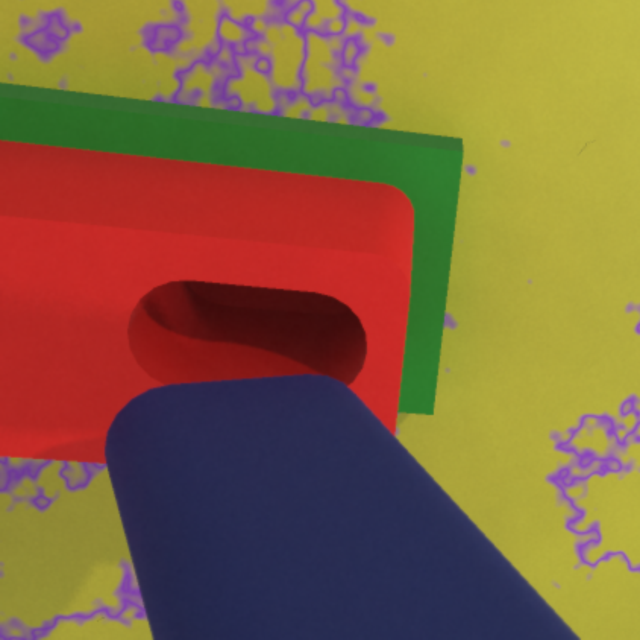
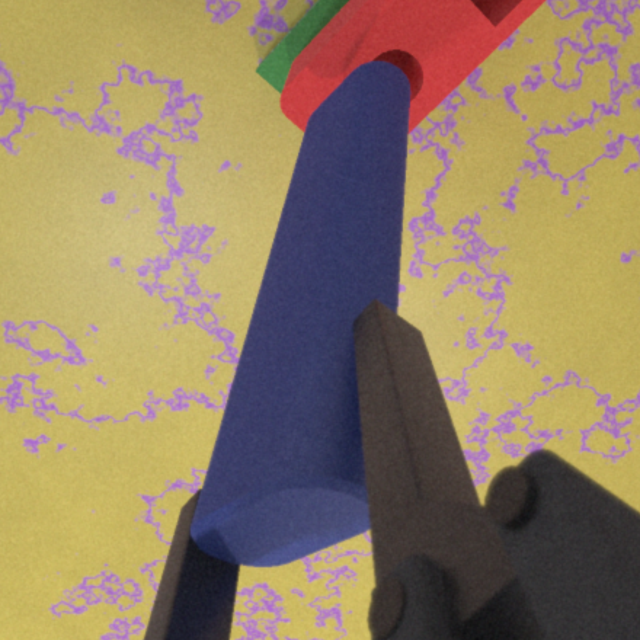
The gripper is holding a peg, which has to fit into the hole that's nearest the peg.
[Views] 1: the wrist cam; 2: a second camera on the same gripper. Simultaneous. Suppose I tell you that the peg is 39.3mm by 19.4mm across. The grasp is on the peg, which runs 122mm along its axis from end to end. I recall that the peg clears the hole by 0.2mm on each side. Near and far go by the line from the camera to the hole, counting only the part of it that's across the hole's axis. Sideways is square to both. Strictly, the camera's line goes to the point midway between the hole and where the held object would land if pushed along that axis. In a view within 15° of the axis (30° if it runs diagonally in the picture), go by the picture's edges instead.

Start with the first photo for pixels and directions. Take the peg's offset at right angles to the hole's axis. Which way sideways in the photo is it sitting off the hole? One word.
right
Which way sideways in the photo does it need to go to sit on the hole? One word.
left
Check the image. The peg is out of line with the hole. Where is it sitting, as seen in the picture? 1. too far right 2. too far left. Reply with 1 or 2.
1
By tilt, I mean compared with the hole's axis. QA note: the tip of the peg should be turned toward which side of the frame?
Right
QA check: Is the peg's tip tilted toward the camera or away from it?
The tip is tilted 11° away from the camera.
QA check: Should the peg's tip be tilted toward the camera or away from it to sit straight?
The tip should be tilted 11° toward the camera.
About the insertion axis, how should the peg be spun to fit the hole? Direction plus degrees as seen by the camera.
CW 4°
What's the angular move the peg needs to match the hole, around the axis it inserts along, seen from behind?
4 degrees clockwise
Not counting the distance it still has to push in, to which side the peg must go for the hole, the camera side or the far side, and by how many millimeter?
To the camera side, 6.3 mm.
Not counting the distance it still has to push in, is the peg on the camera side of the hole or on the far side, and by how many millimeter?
On the far side, 6.3 mm.
